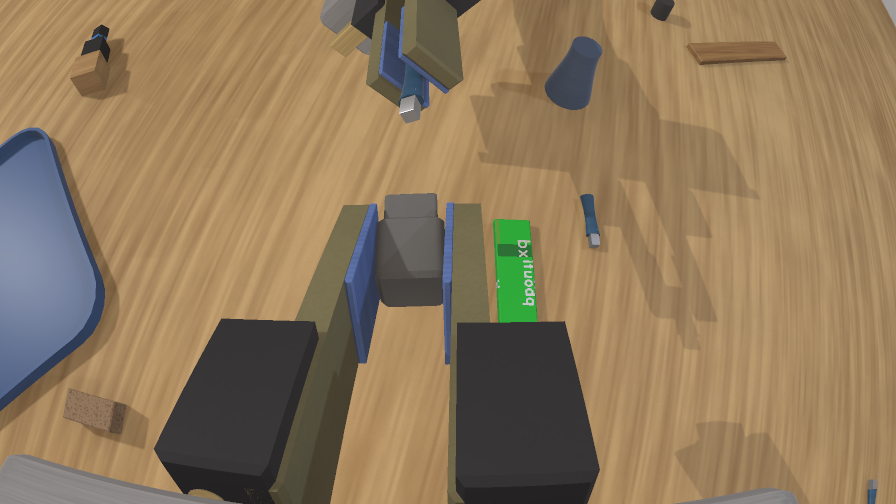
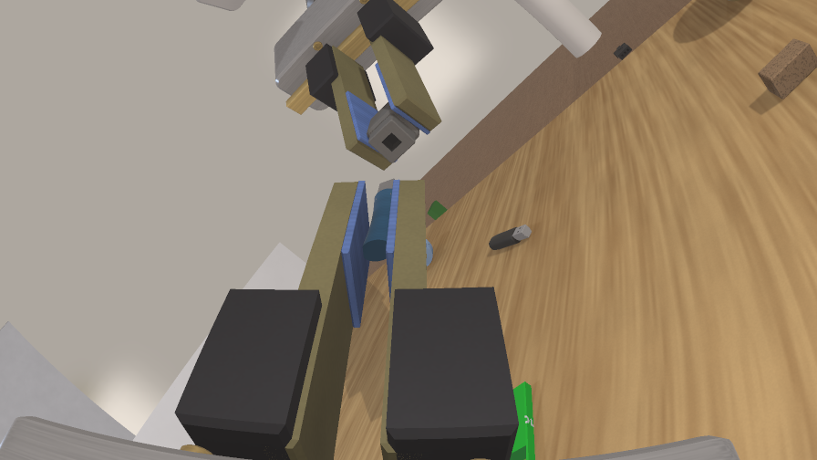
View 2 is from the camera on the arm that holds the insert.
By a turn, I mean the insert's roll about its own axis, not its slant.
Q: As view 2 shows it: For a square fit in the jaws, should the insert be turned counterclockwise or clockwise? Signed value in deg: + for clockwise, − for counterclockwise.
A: 22
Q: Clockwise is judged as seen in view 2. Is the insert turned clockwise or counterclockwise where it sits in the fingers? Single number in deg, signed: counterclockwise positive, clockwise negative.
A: 22
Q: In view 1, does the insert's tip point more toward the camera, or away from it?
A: toward
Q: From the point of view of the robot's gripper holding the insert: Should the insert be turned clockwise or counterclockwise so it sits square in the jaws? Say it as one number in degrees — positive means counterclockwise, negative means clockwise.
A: -22
